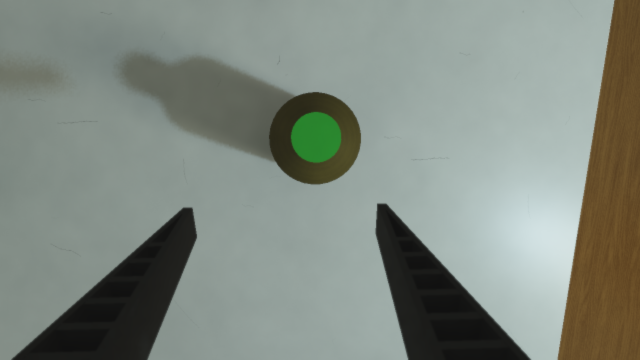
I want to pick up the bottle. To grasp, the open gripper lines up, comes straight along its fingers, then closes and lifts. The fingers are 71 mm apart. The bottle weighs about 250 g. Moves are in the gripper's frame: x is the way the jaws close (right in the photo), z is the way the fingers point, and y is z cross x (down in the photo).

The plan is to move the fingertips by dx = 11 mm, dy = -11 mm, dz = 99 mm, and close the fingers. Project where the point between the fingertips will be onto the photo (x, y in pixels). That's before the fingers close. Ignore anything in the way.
[311, 120]

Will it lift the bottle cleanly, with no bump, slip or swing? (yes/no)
yes

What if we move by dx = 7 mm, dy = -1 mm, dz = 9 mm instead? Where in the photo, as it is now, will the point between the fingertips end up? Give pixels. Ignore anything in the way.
[304, 206]

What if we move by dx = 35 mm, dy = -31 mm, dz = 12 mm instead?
[373, 134]

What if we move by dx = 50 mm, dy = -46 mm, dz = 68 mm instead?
[389, 69]

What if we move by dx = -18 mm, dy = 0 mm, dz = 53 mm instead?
[255, 168]
